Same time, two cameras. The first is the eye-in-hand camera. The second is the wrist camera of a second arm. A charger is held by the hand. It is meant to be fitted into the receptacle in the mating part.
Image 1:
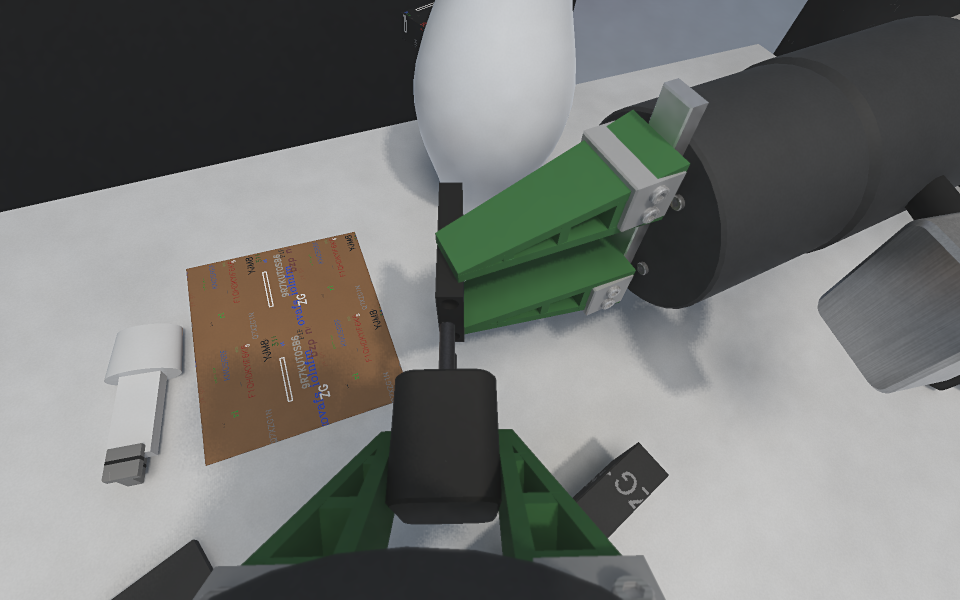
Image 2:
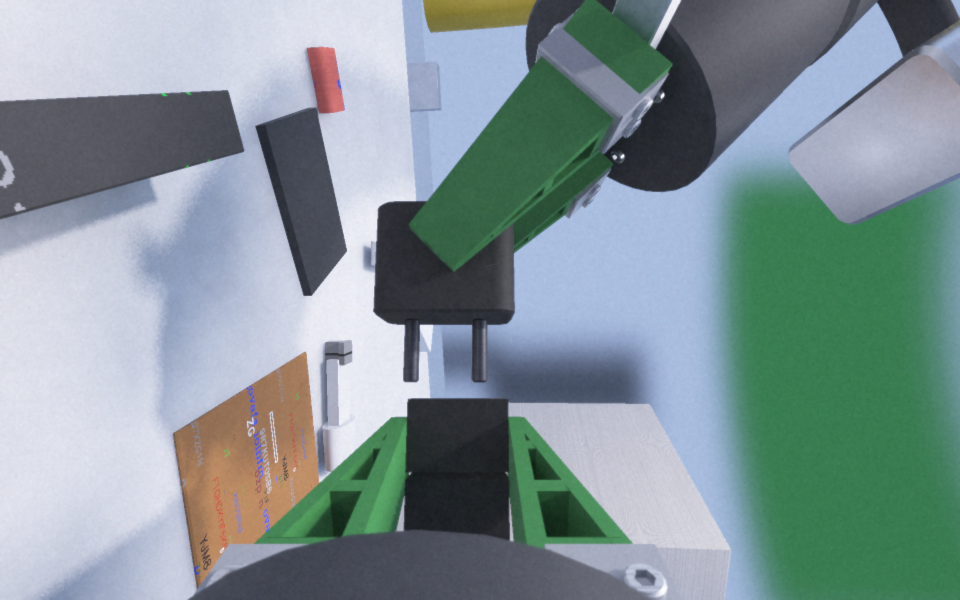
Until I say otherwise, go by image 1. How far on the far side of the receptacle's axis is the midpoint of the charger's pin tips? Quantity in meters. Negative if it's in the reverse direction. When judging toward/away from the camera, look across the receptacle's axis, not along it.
0.0038
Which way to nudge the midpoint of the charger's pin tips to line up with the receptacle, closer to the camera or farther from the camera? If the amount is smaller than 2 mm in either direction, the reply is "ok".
closer
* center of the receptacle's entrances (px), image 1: [450, 321]
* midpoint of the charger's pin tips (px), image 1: [448, 340]
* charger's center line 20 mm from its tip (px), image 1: [447, 404]
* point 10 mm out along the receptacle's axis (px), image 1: [450, 351]
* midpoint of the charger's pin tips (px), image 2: [445, 382]
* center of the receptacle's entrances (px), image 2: [458, 398]
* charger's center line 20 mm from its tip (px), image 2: [446, 310]
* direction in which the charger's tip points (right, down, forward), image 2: [0.00, 0.98, -0.19]
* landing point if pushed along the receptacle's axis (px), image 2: [444, 398]
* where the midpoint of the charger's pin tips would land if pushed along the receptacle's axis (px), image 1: [449, 327]
